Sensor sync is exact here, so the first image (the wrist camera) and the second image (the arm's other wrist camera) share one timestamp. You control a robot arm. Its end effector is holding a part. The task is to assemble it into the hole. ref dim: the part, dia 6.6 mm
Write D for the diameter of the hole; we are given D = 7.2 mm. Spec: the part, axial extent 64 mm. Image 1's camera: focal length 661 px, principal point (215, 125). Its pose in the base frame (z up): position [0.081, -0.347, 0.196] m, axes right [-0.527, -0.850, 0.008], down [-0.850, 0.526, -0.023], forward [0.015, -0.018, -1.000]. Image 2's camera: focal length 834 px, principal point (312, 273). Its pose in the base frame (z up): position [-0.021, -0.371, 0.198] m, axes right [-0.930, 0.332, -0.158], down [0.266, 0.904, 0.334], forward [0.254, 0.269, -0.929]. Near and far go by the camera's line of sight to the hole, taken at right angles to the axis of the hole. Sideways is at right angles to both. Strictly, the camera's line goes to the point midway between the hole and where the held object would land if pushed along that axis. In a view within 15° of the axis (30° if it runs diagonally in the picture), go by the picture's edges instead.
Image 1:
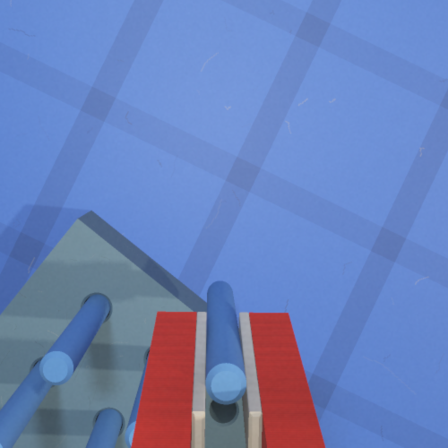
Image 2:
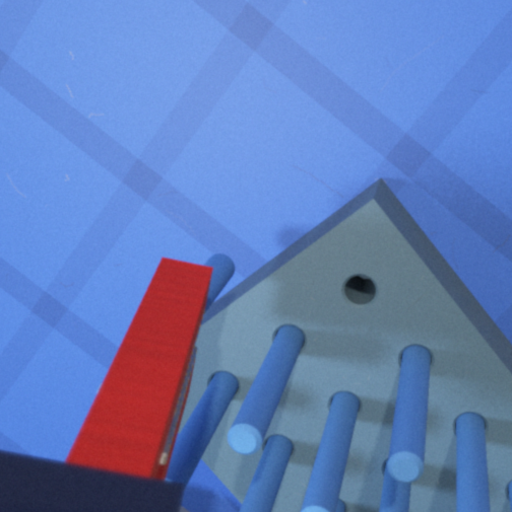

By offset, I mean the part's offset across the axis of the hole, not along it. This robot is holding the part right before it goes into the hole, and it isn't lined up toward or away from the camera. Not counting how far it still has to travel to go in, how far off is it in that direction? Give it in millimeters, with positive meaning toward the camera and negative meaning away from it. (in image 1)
+31.7 mm

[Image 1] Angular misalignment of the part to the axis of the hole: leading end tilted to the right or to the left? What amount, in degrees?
0°
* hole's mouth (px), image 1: (223, 410)
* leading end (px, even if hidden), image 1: (220, 292)
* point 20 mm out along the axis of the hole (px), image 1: (224, 445)
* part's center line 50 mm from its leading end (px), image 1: (224, 356)
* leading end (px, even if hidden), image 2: (221, 266)
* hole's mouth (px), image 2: (359, 291)
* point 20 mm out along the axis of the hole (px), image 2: (349, 325)
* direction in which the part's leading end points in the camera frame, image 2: [0.16, -0.33, 0.93]
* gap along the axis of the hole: 4.2 mm
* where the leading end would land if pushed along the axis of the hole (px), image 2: (226, 260)
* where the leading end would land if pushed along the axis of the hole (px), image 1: (219, 289)
